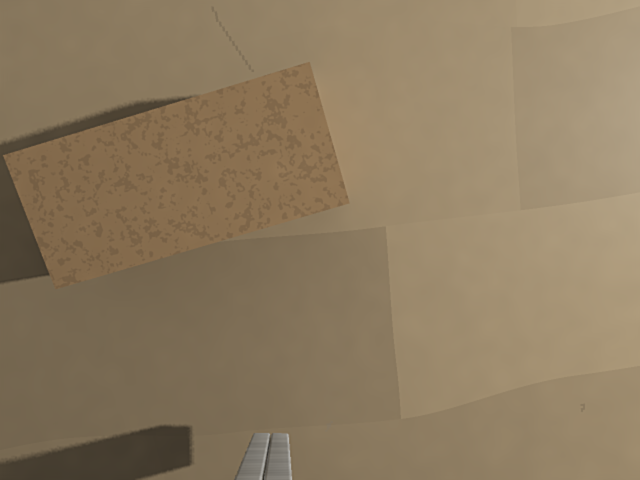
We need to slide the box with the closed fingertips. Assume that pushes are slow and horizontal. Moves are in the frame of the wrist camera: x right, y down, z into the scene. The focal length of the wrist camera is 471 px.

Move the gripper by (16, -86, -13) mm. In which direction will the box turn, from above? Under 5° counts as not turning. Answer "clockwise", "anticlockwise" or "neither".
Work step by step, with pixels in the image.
The push goes from (270, 454) to (341, 71).
In the image, it goes mostly up.
The center of mass is at (193, 178).
The push's line passes right of the center of mass.
Pushing up, right of the center of mass, turns it counterclockwise.
Answer: anticlockwise
